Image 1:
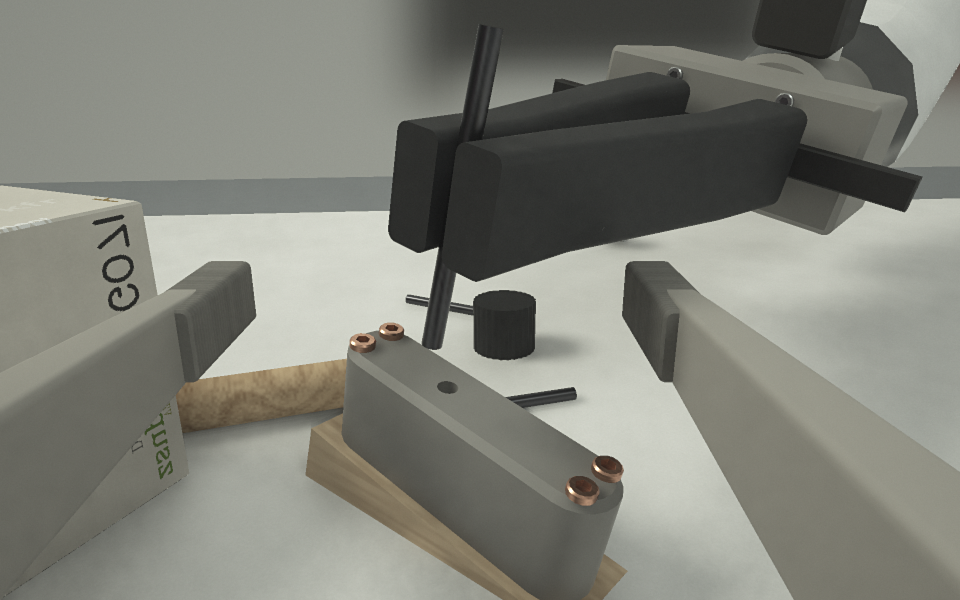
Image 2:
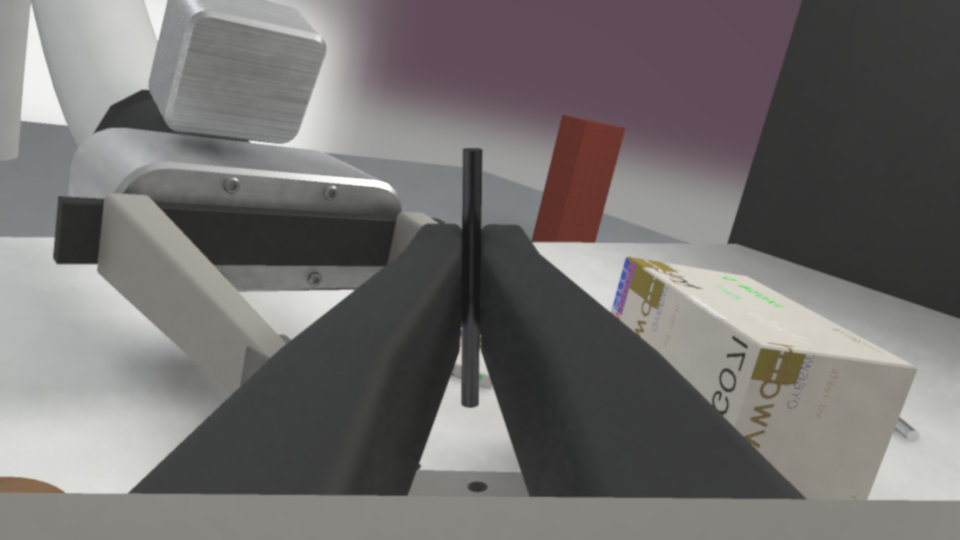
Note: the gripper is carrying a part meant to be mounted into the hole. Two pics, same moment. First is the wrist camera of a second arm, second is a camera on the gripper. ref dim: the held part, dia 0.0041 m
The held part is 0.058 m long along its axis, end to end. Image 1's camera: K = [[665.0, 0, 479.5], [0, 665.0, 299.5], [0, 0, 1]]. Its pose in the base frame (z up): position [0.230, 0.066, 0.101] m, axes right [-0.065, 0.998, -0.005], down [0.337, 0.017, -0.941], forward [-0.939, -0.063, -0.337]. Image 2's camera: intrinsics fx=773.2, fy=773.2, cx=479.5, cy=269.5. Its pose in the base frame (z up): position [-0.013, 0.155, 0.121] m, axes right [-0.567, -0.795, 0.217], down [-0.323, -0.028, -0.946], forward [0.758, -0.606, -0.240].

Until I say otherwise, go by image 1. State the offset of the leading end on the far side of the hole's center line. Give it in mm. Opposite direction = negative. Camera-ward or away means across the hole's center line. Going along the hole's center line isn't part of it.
-8.7

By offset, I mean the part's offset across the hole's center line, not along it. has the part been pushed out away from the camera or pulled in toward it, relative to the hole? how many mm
pulled in toward the camera, 8.7 mm

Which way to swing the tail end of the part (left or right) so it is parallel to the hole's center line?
Left

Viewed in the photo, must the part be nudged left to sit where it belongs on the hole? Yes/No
No

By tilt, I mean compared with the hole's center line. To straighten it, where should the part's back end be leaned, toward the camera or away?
It should be leaned toward the camera.

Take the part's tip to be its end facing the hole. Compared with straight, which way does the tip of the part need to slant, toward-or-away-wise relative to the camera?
Away from the camera
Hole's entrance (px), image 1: [447, 387]
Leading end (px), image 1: [431, 344]
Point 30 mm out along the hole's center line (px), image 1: [467, 262]
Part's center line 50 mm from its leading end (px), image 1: [481, 79]
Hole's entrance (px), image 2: [477, 486]
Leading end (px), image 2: [470, 403]
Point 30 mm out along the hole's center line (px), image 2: [479, 358]
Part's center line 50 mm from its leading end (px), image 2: [472, 188]
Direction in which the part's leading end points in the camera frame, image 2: [-0.01, 0.95, 0.30]
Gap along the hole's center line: 15.5 mm
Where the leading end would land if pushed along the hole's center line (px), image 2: [469, 465]
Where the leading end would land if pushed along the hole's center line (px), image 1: [422, 408]
